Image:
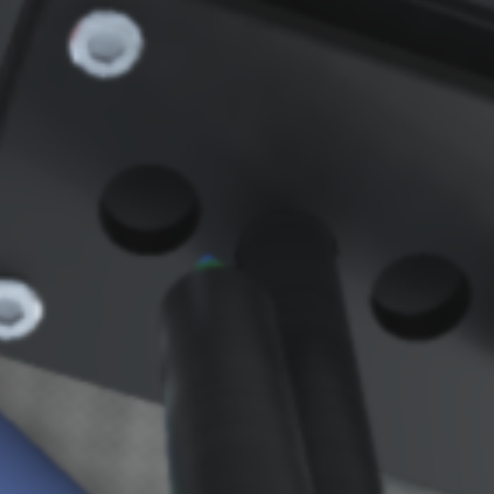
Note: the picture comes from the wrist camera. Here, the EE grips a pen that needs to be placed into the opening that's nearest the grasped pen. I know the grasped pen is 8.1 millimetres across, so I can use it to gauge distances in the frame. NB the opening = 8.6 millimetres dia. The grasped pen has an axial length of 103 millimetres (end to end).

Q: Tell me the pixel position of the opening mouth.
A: [149, 210]
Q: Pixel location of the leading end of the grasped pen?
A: [207, 261]
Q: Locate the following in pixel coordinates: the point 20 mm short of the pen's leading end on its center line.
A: [222, 368]
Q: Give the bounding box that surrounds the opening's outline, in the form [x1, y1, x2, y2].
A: [98, 163, 200, 256]
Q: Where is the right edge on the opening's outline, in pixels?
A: [200, 208]
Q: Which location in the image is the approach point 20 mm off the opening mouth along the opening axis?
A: [151, 327]
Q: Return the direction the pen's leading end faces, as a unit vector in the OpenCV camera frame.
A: [0.00, -0.34, 0.94]
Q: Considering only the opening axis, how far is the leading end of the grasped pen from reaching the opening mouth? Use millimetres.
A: 17 mm
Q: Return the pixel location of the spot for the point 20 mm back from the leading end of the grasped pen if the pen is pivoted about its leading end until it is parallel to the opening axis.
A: [218, 400]
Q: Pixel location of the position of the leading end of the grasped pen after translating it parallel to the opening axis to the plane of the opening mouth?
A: [200, 166]
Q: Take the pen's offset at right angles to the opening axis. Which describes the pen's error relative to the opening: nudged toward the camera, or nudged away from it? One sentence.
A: It's nudged toward the camera.
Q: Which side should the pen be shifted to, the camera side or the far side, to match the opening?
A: The far side, 4 mm.
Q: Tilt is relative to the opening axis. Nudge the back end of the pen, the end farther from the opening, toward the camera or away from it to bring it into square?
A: Away from it
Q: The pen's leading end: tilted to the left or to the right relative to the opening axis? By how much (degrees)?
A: 1° left
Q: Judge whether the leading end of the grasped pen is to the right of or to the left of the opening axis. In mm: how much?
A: 4 mm right
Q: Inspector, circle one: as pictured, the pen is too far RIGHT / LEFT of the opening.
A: Right
